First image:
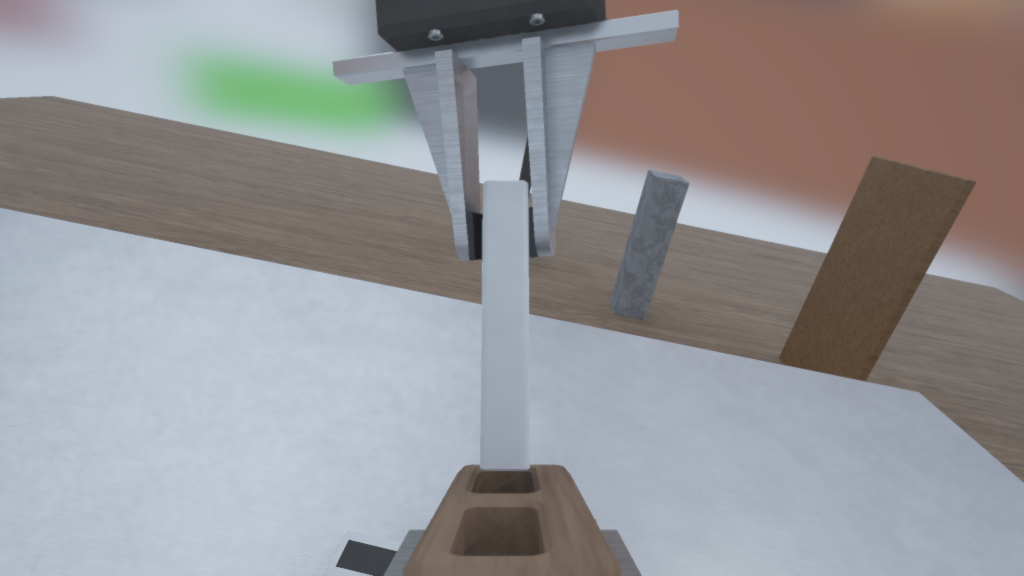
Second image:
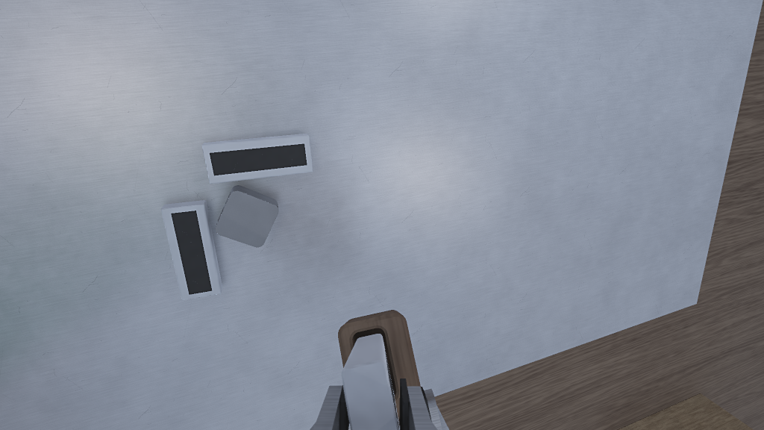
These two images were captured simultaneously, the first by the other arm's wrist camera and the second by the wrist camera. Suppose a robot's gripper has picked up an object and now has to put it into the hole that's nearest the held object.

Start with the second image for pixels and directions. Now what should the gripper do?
It's lined up and straight, so guide it straight in.

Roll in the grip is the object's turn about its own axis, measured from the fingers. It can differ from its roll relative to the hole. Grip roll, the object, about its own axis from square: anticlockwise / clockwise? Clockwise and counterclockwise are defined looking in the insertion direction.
Anticlockwise
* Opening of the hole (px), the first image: (504, 477)
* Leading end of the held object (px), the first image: (505, 460)
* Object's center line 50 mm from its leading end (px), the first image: (506, 312)
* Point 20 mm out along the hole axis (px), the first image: (504, 416)
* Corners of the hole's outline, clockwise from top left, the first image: (478, 466), (531, 466), (536, 492), (469, 492)
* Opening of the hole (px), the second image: (374, 365)
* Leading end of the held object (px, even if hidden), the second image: (375, 367)
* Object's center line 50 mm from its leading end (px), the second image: (374, 389)
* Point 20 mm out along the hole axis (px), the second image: (373, 372)
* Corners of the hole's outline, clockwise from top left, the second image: (350, 333), (383, 326), (398, 398), (364, 406)
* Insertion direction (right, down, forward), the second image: [-0.02, 0.22, 0.97]
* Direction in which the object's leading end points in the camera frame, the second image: [-0.02, 0.22, 0.97]
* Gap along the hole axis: 5.5 mm
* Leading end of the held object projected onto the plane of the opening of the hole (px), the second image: (375, 366)
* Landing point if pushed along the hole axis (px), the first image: (505, 478)
